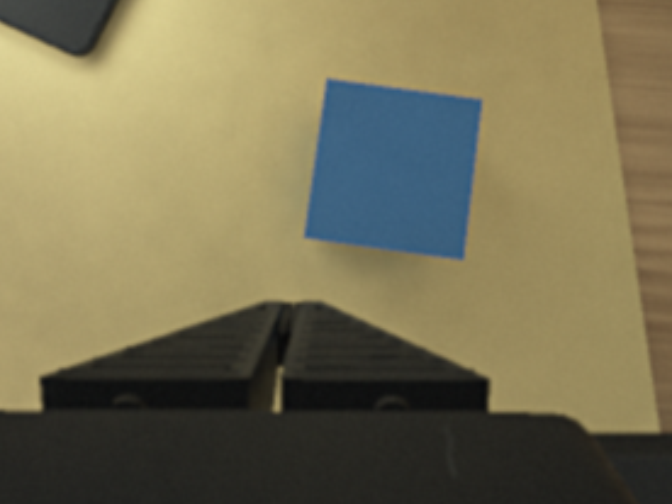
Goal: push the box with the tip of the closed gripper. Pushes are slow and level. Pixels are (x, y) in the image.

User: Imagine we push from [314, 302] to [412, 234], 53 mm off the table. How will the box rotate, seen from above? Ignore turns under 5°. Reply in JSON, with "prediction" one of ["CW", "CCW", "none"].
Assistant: {"prediction": "CCW"}
